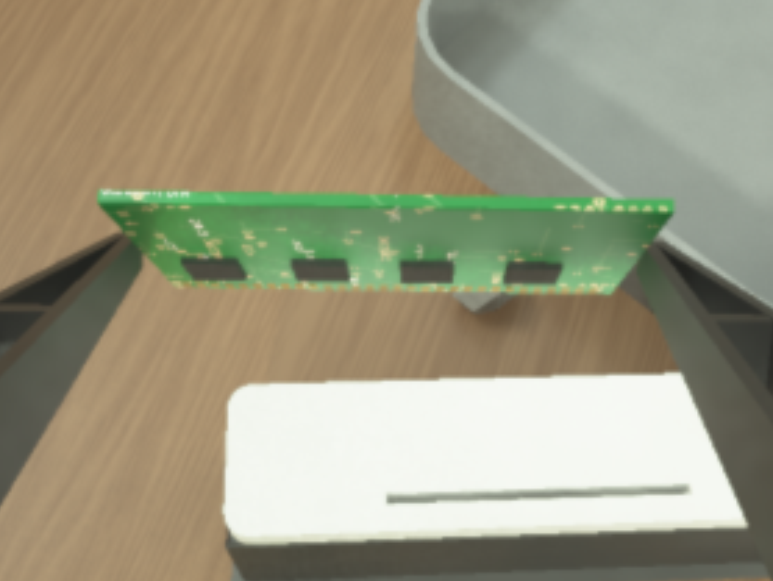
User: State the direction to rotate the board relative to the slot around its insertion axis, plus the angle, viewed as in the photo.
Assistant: counterclockwise, 2.7°

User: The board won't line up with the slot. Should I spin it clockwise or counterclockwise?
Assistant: Spin it 2.7° counterclockwise.

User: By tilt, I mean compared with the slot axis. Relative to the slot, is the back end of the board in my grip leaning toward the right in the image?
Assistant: No

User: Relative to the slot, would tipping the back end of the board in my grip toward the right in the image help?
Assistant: Yes

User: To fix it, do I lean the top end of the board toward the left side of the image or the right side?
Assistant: Right side

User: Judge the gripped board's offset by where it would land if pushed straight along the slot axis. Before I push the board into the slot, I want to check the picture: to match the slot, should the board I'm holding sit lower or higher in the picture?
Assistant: lower

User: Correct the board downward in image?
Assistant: Yes

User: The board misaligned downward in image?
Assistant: No

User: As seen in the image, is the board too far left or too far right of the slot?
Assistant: Too far left

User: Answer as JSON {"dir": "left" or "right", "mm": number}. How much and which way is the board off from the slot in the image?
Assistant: {"dir": "left", "mm": 32.4}

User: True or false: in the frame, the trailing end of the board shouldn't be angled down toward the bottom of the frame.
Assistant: True

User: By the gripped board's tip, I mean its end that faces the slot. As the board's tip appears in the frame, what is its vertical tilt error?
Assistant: Tip tilted up

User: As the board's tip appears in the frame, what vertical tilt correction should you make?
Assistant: Tip tilted down
